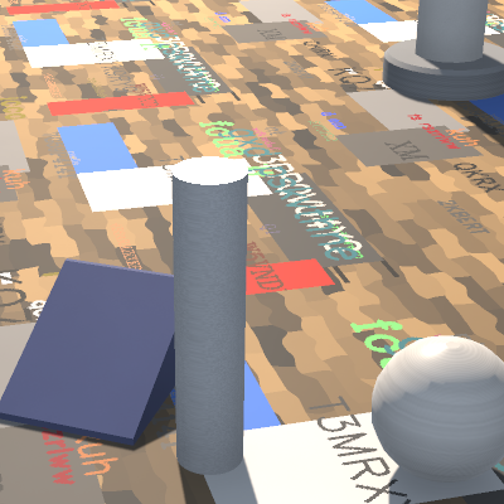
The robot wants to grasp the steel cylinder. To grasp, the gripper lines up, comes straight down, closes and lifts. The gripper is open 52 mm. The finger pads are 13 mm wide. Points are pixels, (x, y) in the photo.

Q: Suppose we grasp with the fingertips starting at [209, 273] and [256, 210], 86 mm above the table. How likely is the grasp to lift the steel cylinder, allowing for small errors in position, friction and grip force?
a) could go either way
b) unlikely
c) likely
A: c
